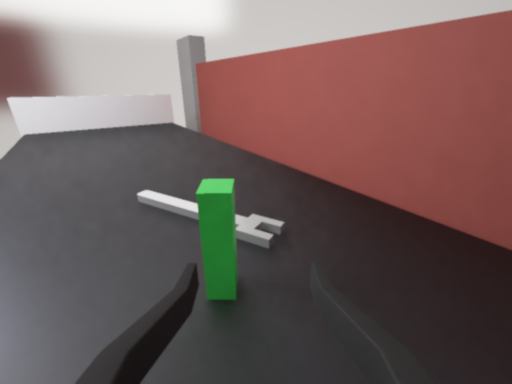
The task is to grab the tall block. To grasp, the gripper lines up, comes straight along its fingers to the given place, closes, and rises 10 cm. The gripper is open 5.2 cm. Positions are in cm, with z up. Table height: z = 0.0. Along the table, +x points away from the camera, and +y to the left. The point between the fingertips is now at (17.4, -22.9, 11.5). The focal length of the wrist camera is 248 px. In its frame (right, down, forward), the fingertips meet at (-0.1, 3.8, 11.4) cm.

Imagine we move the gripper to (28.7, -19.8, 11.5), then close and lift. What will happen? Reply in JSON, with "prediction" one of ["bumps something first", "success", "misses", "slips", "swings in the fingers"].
{"prediction": "success"}

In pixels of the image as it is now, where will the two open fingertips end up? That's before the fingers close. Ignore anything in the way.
(190, 184) and (249, 184)
